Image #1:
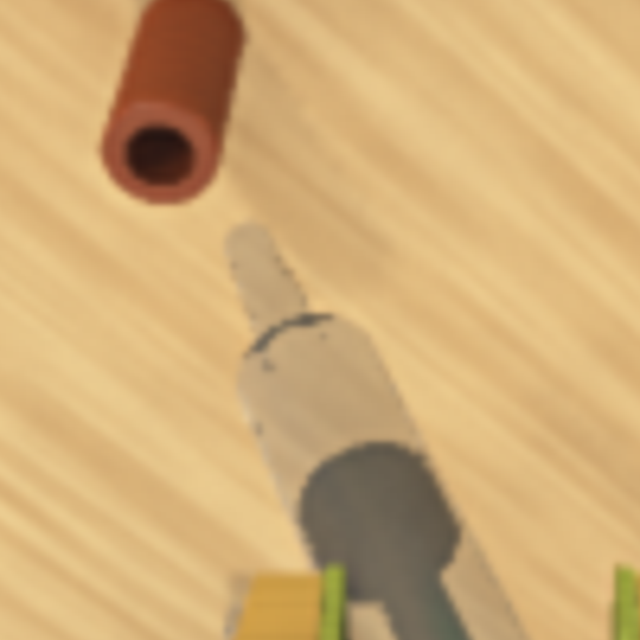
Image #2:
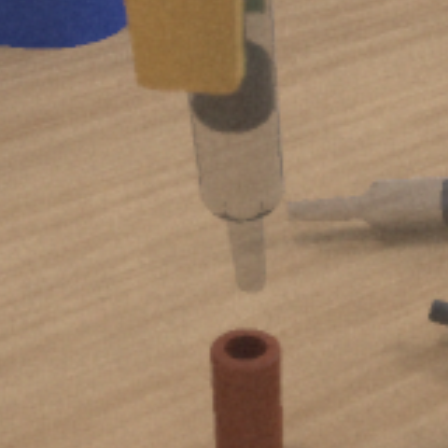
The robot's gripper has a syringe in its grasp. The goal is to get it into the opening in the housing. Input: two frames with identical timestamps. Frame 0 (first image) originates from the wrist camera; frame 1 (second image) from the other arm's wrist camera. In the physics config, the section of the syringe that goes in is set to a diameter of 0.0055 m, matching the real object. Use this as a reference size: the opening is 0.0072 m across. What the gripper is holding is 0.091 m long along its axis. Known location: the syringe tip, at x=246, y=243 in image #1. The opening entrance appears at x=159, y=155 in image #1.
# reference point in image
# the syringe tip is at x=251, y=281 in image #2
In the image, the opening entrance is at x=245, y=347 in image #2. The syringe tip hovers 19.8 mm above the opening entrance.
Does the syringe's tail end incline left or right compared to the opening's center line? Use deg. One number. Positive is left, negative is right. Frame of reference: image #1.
-18
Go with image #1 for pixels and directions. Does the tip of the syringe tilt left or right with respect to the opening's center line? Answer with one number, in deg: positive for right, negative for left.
-18
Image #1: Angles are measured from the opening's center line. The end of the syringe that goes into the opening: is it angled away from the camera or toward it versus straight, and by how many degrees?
Away from the camera, 5°
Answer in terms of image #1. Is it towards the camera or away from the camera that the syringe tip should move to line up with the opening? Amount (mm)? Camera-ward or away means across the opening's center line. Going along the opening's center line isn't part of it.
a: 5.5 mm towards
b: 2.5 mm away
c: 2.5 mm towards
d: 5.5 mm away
d
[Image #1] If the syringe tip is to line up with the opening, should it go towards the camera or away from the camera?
Away
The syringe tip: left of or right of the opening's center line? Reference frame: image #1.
Right
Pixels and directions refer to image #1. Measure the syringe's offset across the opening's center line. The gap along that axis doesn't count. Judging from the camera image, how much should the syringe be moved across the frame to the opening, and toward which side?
9.6 mm toward the left
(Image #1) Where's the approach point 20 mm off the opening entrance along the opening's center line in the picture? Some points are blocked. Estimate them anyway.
x=130, y=272
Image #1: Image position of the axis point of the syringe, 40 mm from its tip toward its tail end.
x=382, y=532
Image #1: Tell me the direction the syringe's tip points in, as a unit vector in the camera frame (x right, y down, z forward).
[-0.35, -0.52, 0.78]
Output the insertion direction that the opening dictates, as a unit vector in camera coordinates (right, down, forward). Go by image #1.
[-0.02, -0.56, 0.83]
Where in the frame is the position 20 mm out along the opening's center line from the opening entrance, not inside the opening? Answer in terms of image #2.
x=242, y=243
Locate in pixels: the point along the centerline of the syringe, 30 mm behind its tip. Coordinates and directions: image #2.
x=237, y=137
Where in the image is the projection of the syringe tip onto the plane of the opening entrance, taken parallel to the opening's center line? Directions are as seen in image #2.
x=254, y=386
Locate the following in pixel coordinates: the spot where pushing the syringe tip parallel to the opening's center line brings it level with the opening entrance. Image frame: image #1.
x=266, y=129
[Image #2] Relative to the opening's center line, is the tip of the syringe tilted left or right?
Right
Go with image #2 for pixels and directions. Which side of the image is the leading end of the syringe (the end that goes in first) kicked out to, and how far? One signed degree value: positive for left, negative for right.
-3°
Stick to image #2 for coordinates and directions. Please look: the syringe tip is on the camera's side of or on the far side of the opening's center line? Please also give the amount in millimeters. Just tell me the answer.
Camera's side, 11.0 mm
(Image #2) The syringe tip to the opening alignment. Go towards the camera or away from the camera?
Away
